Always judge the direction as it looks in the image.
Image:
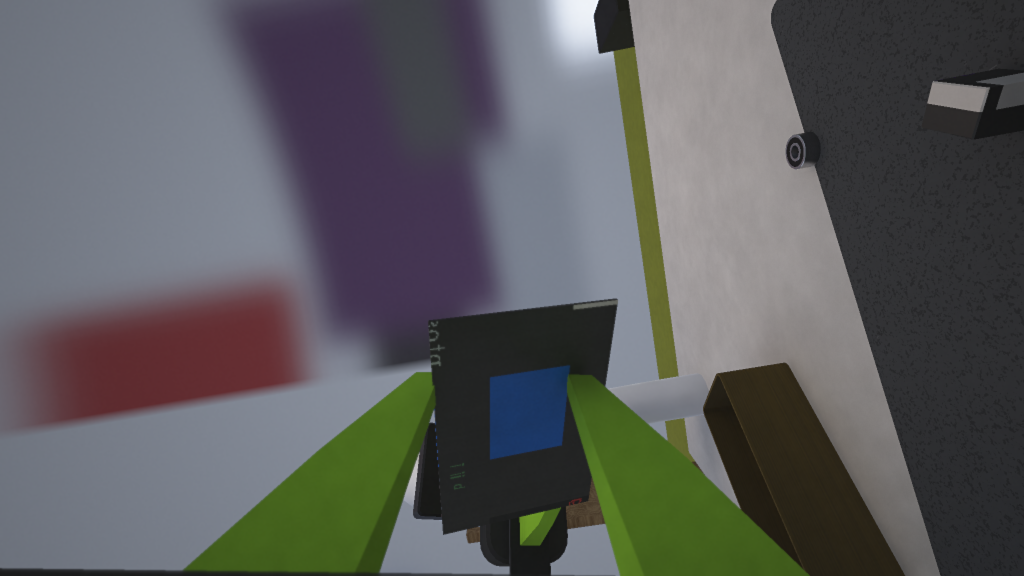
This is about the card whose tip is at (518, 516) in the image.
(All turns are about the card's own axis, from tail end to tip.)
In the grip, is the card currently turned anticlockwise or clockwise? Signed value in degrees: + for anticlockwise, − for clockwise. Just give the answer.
+15
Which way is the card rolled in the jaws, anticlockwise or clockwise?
anticlockwise
